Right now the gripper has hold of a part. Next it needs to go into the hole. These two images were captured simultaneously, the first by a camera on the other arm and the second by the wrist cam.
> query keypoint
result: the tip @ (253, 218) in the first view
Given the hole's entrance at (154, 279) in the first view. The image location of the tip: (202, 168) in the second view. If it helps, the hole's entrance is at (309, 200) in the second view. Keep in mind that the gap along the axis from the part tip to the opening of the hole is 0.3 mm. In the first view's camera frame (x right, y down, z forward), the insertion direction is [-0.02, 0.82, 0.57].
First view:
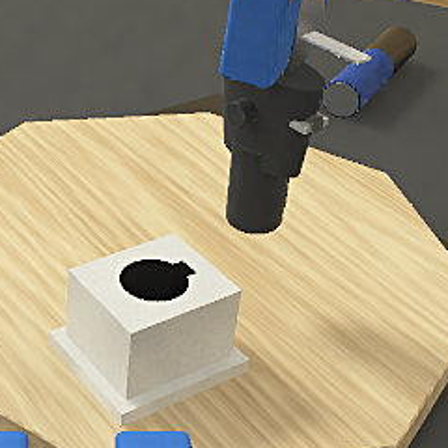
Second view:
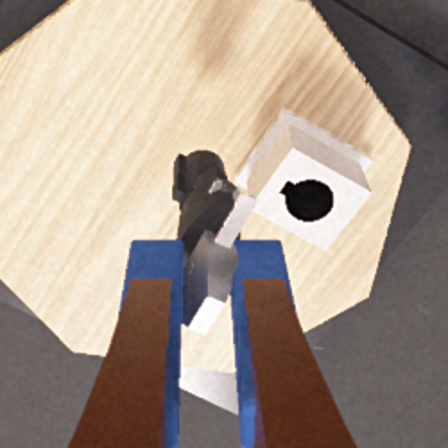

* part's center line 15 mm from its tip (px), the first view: (262, 139)
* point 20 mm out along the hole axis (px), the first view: (164, 165)
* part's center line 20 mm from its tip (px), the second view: (203, 221)
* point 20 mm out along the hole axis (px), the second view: (322, 256)
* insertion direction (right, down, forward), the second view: [0.03, -0.36, 0.93]
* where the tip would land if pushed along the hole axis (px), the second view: (202, 167)
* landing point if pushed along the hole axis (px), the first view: (253, 220)
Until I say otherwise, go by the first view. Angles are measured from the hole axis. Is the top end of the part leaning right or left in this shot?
Left.
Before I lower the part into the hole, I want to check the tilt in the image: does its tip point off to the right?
Yes
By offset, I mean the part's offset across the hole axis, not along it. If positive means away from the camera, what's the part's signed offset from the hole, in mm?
+19 mm
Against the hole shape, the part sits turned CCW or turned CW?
CCW
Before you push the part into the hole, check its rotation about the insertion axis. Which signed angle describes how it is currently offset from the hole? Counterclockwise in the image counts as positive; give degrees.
+5°
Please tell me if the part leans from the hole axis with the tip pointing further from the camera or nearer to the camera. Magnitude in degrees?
2° further
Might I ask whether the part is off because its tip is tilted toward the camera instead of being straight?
No
